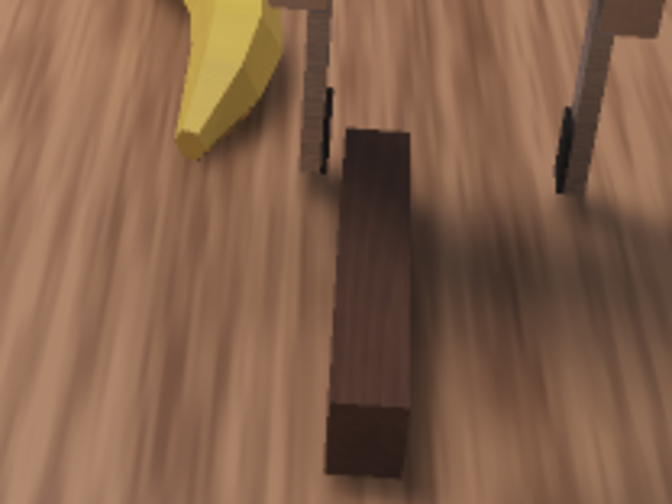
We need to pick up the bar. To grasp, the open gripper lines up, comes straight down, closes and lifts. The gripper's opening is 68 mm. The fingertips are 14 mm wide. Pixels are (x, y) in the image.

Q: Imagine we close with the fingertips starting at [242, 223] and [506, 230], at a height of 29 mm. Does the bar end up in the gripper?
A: No
